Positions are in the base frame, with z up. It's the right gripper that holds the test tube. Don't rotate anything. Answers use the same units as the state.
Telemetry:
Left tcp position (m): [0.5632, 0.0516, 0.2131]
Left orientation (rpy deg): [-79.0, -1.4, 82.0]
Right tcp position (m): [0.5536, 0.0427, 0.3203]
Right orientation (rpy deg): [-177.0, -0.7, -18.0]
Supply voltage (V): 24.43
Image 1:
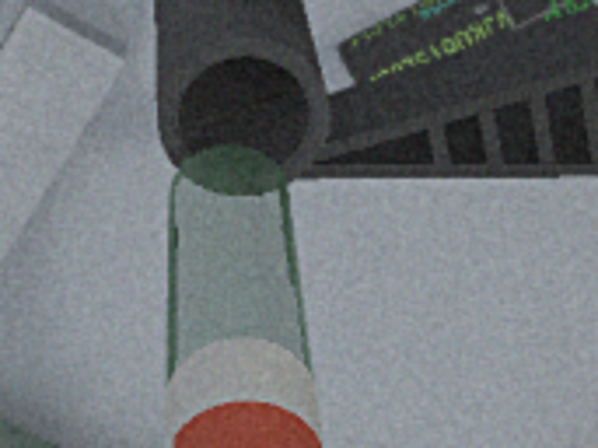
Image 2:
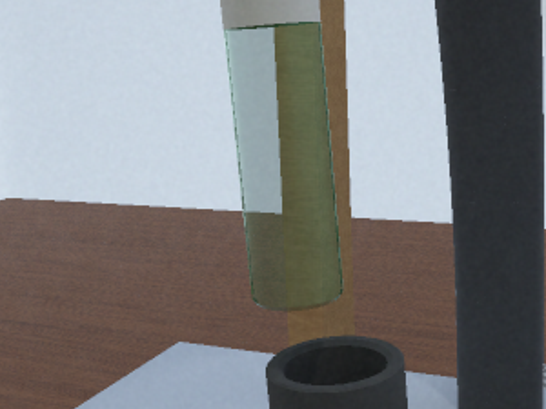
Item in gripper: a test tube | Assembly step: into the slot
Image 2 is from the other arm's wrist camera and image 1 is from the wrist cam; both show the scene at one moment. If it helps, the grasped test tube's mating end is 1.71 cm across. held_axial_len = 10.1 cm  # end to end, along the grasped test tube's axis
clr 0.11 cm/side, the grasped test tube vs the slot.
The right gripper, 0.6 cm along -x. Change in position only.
[-0.0060, 0.0000, 0.0000]
